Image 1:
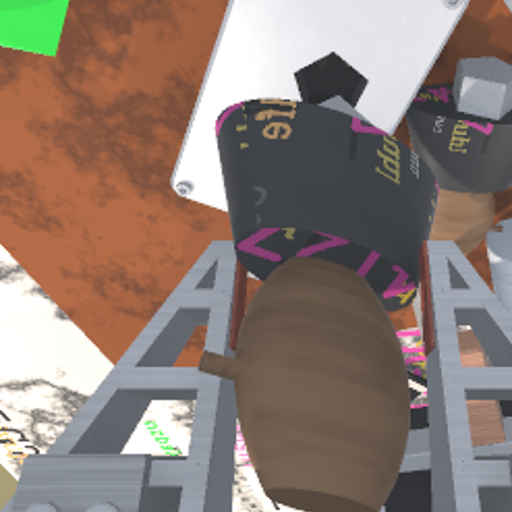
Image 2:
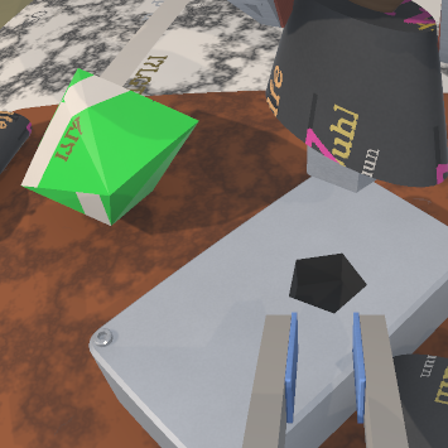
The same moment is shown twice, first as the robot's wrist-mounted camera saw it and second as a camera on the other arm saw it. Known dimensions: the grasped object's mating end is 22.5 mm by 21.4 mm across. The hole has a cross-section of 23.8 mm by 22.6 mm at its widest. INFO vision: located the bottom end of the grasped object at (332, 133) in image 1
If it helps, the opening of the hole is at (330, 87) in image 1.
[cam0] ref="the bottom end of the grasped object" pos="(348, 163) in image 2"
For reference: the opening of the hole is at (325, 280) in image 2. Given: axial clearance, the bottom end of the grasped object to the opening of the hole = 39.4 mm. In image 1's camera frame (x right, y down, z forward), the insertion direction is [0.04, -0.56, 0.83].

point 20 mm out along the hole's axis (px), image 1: (326, 120)
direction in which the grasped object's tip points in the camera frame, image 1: [0.00, -0.57, 0.82]
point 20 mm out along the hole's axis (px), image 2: (326, 234)
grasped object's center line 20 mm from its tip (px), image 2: (354, 99)
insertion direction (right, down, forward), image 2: [-0.01, 0.61, 0.79]
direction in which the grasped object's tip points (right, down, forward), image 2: [-0.04, 0.59, 0.81]
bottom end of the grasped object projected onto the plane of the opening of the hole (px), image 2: (343, 264)
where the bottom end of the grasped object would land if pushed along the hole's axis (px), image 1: (339, 64)
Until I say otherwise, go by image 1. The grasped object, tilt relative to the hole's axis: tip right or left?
left
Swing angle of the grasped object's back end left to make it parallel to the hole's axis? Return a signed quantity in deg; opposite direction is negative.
+2.5
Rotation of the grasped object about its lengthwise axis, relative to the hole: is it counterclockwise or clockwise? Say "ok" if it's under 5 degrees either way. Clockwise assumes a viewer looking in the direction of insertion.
ok
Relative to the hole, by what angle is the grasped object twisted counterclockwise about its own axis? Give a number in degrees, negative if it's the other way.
-2.9
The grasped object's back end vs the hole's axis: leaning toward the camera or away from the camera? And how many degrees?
0.6 degrees away
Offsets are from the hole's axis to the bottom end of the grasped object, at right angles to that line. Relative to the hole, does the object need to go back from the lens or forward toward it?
Back from the lens, 8.3 mm.
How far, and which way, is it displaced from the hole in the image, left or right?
2.0 mm right
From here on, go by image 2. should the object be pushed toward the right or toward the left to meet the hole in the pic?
toward the left
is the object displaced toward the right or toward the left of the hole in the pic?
toward the right
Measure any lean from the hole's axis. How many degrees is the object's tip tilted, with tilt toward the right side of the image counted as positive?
-2.0°
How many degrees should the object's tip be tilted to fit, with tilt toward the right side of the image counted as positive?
2.0°
